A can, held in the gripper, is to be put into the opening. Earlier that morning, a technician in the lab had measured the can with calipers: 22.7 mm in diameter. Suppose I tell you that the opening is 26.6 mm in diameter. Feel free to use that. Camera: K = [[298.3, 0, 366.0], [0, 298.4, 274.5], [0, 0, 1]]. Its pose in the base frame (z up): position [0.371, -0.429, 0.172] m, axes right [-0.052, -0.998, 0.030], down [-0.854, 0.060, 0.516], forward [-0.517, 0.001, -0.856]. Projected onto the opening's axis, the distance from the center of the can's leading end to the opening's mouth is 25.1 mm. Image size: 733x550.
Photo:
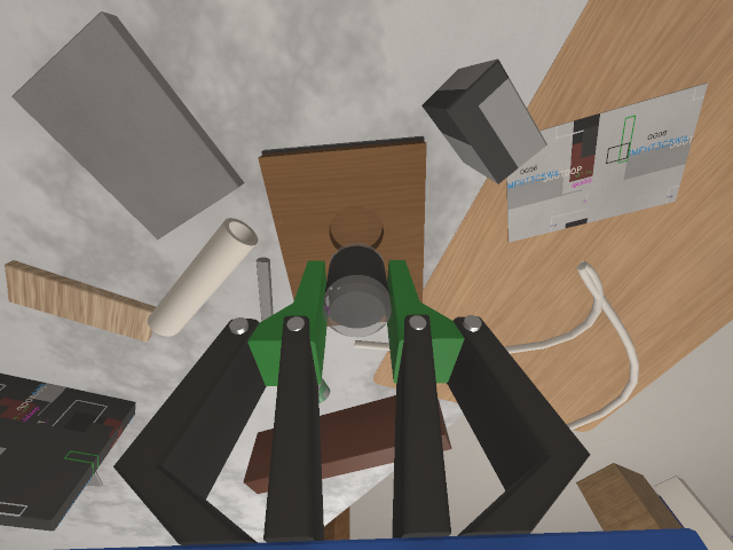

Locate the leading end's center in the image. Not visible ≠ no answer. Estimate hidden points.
[356, 265]
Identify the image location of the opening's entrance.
[356, 232]
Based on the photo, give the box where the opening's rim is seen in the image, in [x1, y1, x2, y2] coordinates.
[329, 206, 383, 256]
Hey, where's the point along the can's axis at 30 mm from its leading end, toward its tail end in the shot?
[357, 308]
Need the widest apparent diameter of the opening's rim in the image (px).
55 px
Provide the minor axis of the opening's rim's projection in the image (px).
50 px
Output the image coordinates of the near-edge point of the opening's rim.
[356, 205]
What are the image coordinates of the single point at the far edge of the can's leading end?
[356, 283]
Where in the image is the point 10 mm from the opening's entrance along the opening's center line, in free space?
[356, 241]
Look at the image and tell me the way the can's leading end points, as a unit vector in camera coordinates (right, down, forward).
[-0.03, -0.52, 0.86]
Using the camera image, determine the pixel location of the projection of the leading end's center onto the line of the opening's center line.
[356, 256]
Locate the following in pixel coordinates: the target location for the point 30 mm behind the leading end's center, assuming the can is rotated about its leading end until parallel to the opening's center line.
[357, 308]
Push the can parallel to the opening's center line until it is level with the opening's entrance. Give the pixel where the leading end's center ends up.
[356, 240]
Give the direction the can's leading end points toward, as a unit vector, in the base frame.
[0.00, 0.00, -1.00]
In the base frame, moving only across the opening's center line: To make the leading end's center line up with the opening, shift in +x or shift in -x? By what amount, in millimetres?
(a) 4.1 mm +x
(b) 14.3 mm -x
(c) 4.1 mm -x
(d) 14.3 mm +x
a
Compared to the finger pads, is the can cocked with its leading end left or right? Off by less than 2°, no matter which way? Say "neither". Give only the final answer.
neither
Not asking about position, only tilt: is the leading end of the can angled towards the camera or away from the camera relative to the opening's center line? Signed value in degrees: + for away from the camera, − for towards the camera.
0
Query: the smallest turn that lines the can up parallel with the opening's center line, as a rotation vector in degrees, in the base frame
[0, 0, 0]
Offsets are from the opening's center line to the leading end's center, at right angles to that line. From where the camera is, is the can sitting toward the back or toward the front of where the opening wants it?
back
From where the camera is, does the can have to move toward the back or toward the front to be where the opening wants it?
front
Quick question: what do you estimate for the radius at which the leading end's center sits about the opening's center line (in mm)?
4.1 mm
